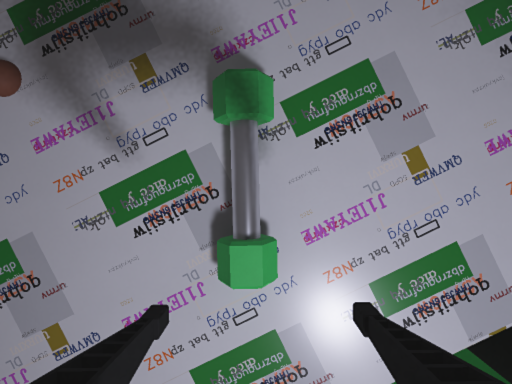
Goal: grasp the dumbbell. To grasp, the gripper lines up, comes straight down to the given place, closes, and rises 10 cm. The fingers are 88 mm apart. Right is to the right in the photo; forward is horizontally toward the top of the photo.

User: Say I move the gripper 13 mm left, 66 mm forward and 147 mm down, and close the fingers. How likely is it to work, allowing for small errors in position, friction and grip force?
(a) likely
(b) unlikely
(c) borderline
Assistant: a

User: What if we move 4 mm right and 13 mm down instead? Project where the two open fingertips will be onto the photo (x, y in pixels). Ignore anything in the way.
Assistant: (182, 304) and (352, 302)

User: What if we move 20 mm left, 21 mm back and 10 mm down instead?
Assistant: (136, 346) and (307, 344)

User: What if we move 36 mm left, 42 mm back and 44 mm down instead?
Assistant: (131, 352) and (273, 350)
